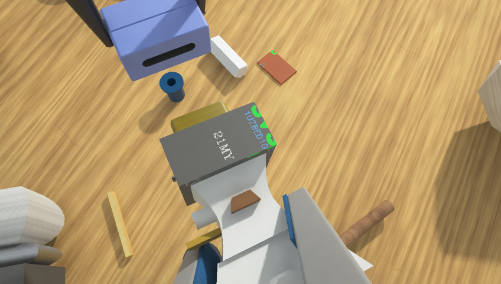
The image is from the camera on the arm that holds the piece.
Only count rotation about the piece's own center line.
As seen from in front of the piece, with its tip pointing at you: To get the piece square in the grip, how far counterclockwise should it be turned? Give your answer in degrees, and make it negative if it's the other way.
-24

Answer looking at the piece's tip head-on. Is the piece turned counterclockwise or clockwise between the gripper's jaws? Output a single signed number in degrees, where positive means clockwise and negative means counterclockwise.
-24
